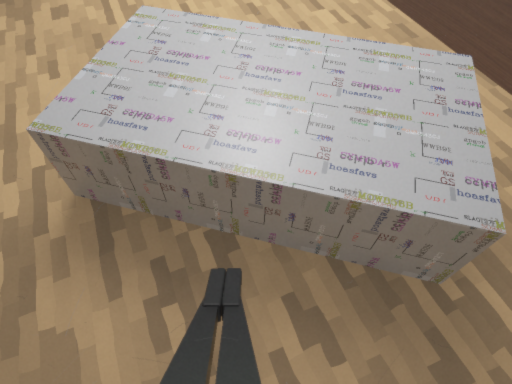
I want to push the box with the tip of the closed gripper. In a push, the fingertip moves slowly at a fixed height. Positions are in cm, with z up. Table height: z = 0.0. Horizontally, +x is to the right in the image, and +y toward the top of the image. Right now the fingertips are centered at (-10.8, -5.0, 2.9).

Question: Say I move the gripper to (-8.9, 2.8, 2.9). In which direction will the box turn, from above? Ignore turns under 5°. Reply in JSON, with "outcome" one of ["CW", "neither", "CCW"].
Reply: {"outcome": "neither"}

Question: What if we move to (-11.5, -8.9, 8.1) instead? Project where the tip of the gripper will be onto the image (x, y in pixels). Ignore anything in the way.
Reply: (177, 345)

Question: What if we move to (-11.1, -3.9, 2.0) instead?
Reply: (222, 259)

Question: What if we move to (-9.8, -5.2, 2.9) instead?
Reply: (246, 279)

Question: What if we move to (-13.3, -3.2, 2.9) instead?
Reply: (174, 239)
